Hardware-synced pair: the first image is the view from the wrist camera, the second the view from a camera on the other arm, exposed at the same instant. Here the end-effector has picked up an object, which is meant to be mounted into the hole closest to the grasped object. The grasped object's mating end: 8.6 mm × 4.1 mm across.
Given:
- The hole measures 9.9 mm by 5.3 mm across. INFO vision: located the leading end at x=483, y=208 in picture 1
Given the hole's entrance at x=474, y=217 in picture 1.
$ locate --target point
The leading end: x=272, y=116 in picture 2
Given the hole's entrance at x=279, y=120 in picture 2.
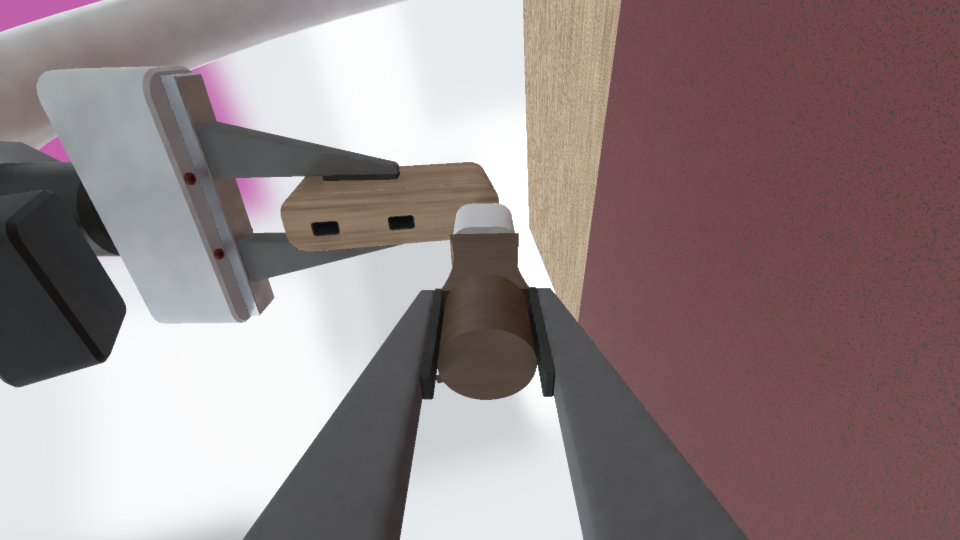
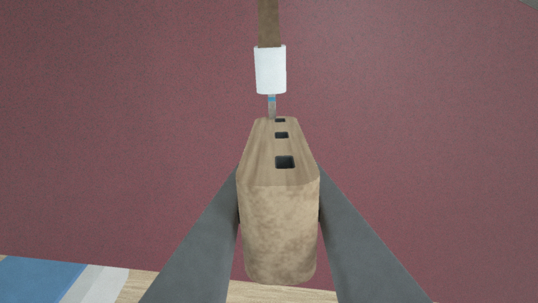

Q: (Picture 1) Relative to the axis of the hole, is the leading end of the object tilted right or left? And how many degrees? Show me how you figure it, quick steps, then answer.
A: Leading end at x=483, y=208
50 mm back along its center line: x=485, y=266
If it were straight, that would be at x=507, y=264
The difference has a component of 21.8 px left
At about 3.25 px/mm, that's 21.8 / 3.25 = 6.7 mm
Its tail end leans asin(6.7 / 50) = 8° that way, so its leading end points right
=> Right, 8 deg
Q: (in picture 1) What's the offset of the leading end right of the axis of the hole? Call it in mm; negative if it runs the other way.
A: 5.0
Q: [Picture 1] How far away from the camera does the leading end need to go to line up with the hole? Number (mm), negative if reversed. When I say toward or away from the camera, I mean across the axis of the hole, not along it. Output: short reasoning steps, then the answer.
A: Picture 1: leading end at x=483, y=208, hole at x=474, y=217
Picture 2: leading end at x=272, y=116, hole at x=279, y=120
Let g be the gap along the axis, d the offset away from picture 1's camera, and s the offset to the right in picture 1
s ≈ 5.0 mm
In picture 1 it looks -2.2 mm out along the axis: 0.39 g + 0.92 d - 0.04 s = -2.2
In picture 2 it looks 2.1 mm out along the axis: 0.98 g + 0.07 d + 0.21 s = 2.1
Solving: g = 1.3 mm, d = -2.7 mm
=> 2.7
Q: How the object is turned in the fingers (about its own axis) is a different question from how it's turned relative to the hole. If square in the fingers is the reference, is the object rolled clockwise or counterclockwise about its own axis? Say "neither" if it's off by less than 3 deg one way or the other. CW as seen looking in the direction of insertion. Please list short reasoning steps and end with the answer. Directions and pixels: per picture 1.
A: Across its leading end, its midline runs from x=473, y=208 to x=493, y=207
Square in the fingers, that would run from x=473, y=208 to x=493, y=207
So it's rolled about 0°
=> neither
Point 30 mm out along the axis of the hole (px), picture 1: x=485, y=248
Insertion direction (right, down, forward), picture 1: [-0.15, -0.48, 0.87]
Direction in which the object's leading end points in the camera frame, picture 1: [0.00, -0.48, 0.88]
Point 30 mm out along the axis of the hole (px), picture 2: x=278, y=64
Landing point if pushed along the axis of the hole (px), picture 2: x=272, y=118
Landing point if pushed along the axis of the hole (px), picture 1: x=483, y=206
